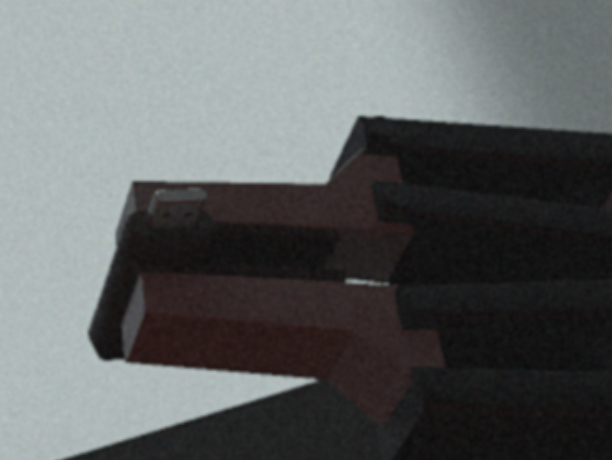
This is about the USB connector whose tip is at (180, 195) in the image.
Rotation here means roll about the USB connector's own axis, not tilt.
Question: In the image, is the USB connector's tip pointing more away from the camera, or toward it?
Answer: toward
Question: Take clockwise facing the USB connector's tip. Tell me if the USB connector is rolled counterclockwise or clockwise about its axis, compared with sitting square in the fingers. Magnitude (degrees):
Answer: counterclockwise, 6 degrees
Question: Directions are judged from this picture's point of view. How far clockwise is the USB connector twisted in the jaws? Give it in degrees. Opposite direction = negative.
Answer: -6
